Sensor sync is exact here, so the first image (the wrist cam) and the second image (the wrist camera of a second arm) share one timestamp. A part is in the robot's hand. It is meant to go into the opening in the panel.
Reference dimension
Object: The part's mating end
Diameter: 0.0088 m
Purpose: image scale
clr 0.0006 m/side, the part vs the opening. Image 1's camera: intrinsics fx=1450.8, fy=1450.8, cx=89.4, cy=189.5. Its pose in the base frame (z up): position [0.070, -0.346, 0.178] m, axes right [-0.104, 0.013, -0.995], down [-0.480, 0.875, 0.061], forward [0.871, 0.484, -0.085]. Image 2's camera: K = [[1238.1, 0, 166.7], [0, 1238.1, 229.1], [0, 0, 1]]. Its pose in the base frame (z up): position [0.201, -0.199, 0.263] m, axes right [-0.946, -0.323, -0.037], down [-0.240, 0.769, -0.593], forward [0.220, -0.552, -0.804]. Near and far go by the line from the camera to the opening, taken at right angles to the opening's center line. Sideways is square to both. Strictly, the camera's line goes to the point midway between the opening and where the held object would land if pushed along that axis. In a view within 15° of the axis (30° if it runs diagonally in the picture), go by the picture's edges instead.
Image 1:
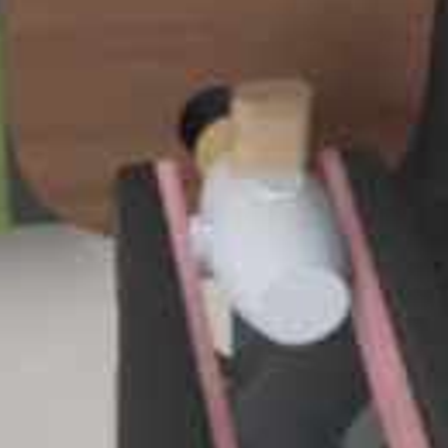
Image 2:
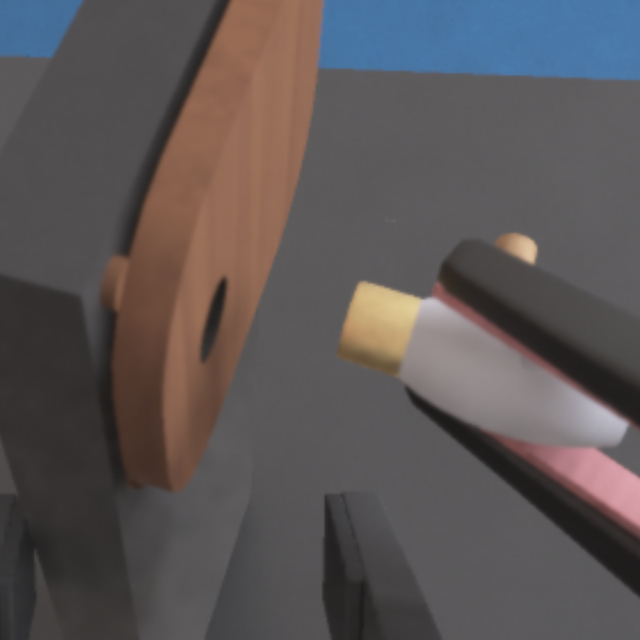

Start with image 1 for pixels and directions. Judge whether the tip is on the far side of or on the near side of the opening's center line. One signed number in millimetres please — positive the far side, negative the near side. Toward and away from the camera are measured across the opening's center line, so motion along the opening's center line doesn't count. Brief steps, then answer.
Image 1: tip at (234, 148), opening at (218, 123)
Image 2: tip at (348, 318), opening at (213, 319)
Let g be the gap along the axis, d the offset away from image 1's camera, and s the offset to the right in image 1
s ≈ 0.6 mm
In image 1 it looks 3.2 mm out along the axis: 0.48 g + 0.88 d = 3.2
In image 2 it looks 14.1 mm out along the axis: 0.99 g - 0.03 d + 0.16 s = 14.1
Solving: g = 14.0 mm, d = -4.0 mm
So: -4.0
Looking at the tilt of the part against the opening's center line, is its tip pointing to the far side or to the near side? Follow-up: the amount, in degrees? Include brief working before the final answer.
If it were straight, the part would be seen about 30° from end-on
It's seen about 32° from end-on
Its back end leans 32 - 30 = 2° to the far side, so its tip points to the near side
So: 2° to the near side
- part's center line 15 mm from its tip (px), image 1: (265, 221)
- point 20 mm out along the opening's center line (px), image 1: (252, 205)
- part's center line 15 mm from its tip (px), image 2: (485, 361)
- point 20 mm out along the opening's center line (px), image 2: (392, 367)
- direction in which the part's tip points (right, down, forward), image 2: [-0.93, -0.29, 0.22]
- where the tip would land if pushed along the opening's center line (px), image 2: (224, 286)
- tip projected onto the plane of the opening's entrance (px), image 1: (211, 94)
